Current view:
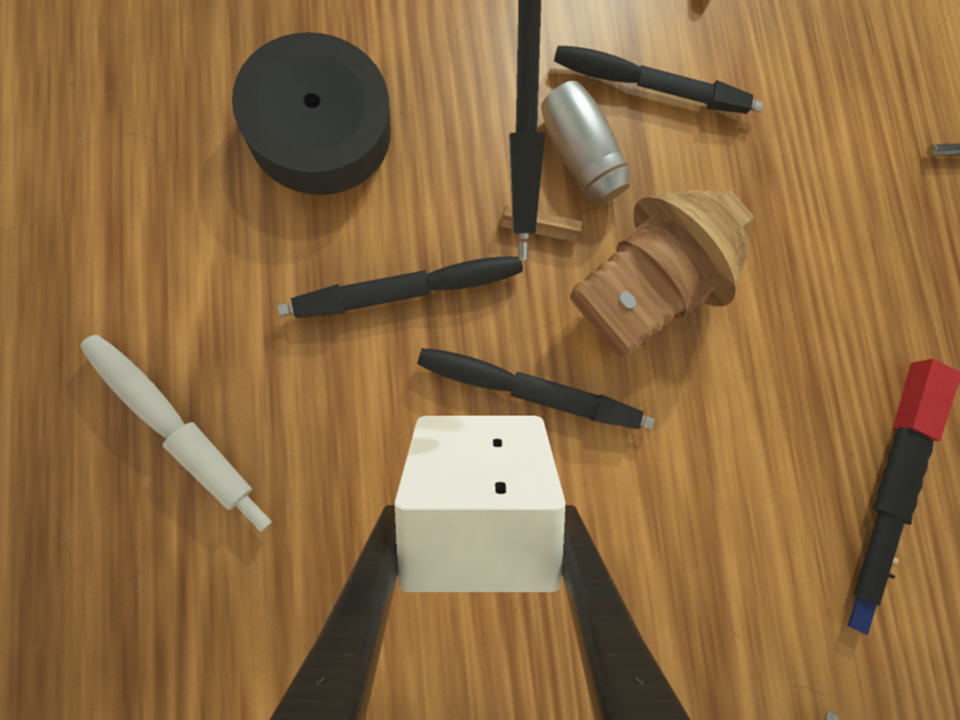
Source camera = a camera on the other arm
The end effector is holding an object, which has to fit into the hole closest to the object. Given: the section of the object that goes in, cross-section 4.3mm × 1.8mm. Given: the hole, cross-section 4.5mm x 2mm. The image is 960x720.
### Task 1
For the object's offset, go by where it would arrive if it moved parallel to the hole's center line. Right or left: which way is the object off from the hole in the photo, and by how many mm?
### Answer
Right, 4.4 mm

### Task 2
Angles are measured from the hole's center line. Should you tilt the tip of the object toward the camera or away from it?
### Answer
toward

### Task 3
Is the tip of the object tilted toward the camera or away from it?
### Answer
away
